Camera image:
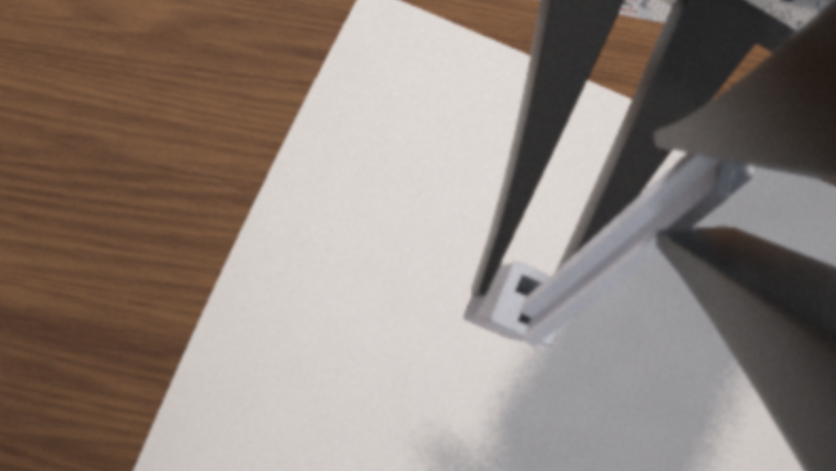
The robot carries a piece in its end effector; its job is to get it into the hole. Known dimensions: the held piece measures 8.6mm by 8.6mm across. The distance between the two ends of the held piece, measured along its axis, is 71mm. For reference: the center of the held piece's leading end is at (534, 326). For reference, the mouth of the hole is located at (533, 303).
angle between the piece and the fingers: 36°
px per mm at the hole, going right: 4.6
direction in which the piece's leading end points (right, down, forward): [-0.37, 0.54, 0.75]
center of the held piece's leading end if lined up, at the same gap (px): (541, 303)
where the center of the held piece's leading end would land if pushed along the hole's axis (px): (527, 325)
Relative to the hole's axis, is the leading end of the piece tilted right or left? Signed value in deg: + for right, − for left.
-9
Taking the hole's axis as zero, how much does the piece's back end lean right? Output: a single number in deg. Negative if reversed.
9
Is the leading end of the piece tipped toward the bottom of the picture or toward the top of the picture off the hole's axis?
down
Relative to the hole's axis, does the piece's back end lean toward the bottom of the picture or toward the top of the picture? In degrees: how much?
up, 18°
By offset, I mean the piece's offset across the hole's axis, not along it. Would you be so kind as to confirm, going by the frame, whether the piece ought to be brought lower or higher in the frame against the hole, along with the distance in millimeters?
Higher, 4.8 mm
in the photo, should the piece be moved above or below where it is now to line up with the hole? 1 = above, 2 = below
1
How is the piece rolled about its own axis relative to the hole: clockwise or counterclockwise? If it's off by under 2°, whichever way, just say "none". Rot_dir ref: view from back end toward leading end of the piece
clockwise
